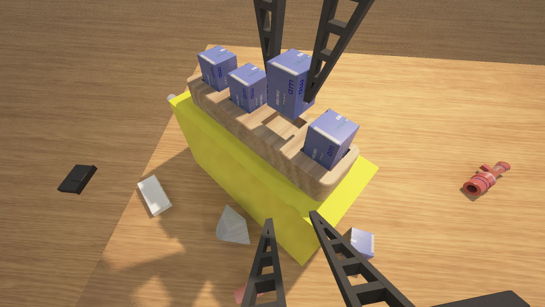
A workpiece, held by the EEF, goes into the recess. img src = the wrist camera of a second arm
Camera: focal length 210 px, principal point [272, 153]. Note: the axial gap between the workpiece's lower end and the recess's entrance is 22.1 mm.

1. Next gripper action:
Shift the workpiece 3.3 mm left and 4.8 mm away from the camera. Then slide it straight in.
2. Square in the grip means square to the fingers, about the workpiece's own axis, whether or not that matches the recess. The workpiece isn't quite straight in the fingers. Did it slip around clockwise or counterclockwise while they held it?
It slipped around clockwise, 5 degrees.
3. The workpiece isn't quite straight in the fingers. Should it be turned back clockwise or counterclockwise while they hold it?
It should be turned back counterclockwise, 5 degrees.
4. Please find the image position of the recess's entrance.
[284, 122]
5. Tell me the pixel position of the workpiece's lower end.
[290, 105]
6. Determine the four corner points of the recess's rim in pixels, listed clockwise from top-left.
[260, 122], [282, 106], [307, 122], [285, 140]
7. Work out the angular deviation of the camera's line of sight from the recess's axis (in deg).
46°
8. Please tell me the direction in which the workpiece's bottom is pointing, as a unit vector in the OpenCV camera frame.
[-0.01, 0.63, 0.78]
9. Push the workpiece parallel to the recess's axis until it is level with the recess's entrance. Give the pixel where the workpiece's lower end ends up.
[287, 126]
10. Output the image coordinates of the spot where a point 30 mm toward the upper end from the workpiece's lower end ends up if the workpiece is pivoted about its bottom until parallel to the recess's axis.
[295, 65]
